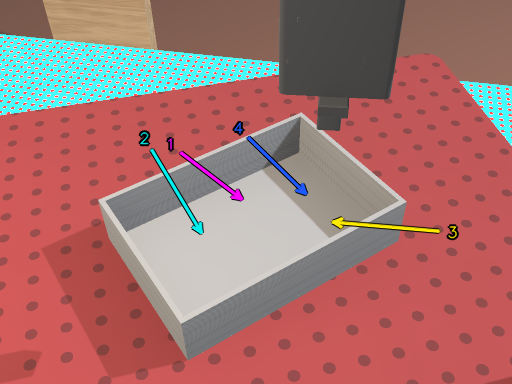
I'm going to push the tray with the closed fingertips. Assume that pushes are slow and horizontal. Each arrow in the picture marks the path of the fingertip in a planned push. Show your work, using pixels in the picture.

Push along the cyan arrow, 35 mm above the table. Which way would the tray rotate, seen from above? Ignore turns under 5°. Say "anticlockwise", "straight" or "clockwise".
Center of mass: (252, 227)
Path: (152, 150) to (201, 232)
Looking along the push, its line passes 43 mm right of the center of mass.
Pushing on the right turns it counterclockwise.
Answer: anticlockwise
